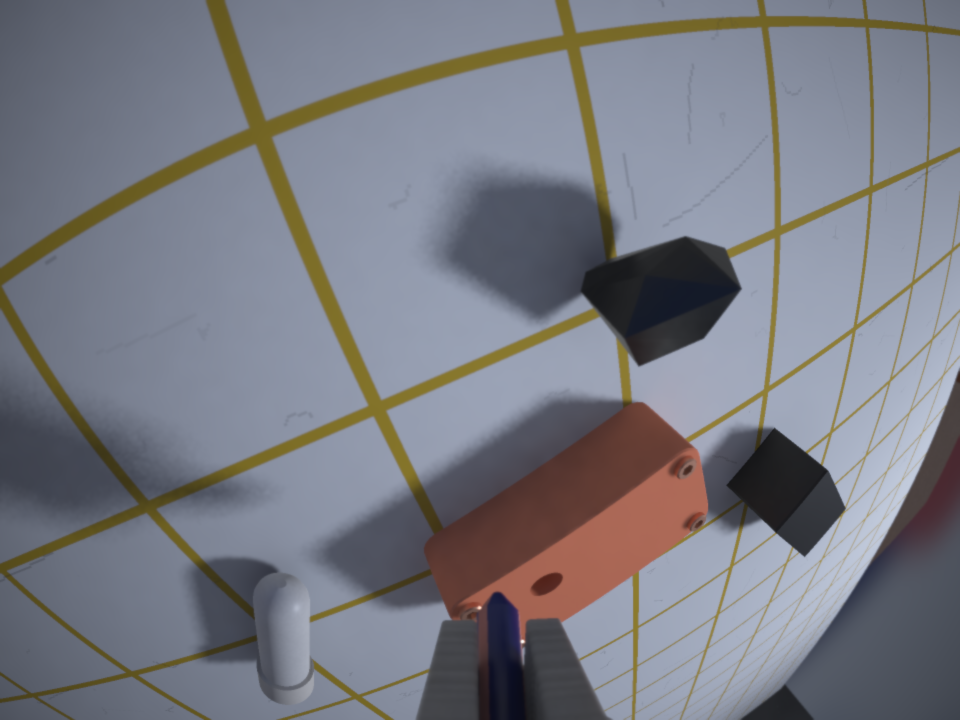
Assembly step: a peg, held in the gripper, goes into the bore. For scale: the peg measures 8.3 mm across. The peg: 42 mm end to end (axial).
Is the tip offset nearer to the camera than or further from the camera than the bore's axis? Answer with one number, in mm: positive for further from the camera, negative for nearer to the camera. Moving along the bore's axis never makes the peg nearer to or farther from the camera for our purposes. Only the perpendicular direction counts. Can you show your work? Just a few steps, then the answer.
Tip at (497, 594), bore at (546, 584)
Gap along the axis ≈ 10.6 mm
Pushed straight in, it lands at (478, 557)
Its miss has a component of 55.6 px nearer to the camera
Scale that way ≈ 2.26 px/mm
Offset = 55.6 / 2.26 = 24.6 mm
Final answer: -24.6
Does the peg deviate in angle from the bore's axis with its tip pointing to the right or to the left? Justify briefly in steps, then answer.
Tip at (497, 594)
20 mm back along its center line: (500, 683)
If it were straight, that would be at (539, 675)
The difference has a component of 36.6 px to the left
At about 5.64 px/mm, that's 36.6 / 5.64 = 6.5 mm
Its tail end leans asin(6.5 / 20) = 19° that way, so its tip points to the right
Final answer: right
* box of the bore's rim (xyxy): [530, 572, 562, 596]
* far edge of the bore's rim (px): (550, 592)
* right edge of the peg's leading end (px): (502, 593)
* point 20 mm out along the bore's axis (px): (584, 646)
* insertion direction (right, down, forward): [-0.34, -0.45, 0.83]
